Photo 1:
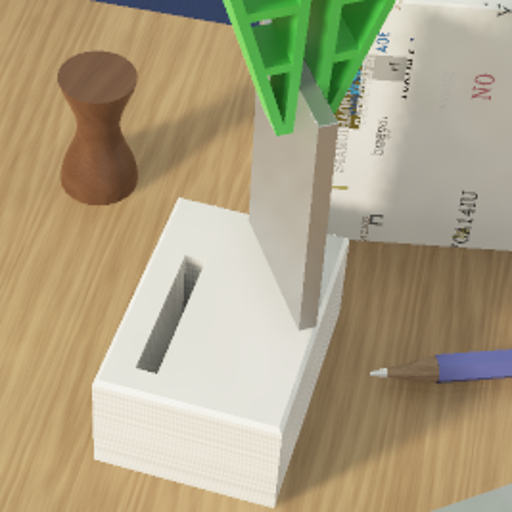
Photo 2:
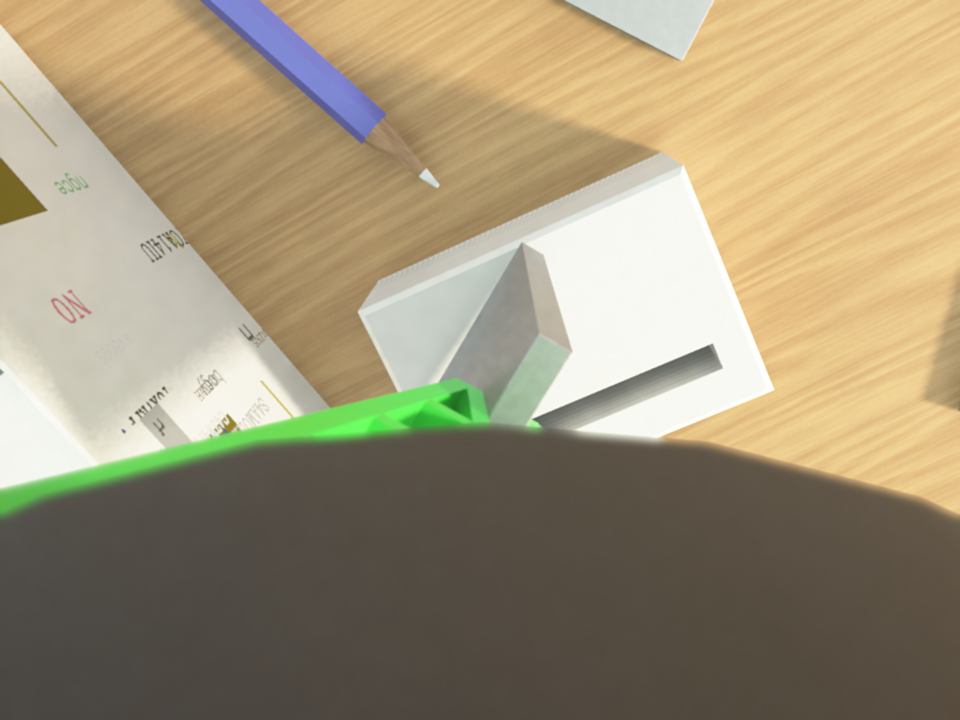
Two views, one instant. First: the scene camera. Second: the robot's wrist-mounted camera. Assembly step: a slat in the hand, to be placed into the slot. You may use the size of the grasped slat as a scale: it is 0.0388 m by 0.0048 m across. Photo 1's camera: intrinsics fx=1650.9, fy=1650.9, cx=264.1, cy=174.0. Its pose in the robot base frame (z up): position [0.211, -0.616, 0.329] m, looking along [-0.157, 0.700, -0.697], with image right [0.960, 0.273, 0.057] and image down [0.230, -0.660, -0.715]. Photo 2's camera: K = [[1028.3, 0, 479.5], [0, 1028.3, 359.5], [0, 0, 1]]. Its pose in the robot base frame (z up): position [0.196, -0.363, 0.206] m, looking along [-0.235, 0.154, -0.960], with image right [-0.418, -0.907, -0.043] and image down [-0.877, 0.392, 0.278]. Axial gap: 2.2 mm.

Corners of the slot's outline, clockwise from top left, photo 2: [524, 421], [713, 342], [723, 368], [536, 446]
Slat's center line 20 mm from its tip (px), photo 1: [285, 220]
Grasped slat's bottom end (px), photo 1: [281, 272]
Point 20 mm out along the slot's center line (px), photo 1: [173, 258]
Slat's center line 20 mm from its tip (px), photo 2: [479, 362]

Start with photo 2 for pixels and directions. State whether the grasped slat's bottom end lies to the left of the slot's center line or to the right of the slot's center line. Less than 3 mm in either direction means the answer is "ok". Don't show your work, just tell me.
Left

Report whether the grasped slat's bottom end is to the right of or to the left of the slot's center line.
Left

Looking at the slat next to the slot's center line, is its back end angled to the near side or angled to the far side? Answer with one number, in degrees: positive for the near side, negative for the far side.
+1

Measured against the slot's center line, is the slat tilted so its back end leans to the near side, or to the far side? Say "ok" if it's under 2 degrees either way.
ok
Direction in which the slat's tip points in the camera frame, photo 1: [-0.05, 0.69, 0.72]

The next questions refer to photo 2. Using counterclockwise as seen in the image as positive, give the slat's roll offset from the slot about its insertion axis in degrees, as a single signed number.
35

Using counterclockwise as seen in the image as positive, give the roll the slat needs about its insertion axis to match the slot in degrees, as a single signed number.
-35
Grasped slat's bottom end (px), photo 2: [480, 334]
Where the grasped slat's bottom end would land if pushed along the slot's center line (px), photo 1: [281, 278]
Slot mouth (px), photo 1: [171, 312]
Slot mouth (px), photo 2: [623, 395]
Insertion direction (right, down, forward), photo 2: [0.04, -0.28, 0.96]

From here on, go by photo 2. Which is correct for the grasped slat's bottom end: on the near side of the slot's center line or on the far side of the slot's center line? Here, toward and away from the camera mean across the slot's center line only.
Near side

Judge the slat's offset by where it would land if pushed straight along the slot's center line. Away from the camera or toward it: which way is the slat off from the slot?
toward
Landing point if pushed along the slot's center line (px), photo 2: [481, 331]

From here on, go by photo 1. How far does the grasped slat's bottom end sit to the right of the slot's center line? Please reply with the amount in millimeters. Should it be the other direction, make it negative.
+27.2
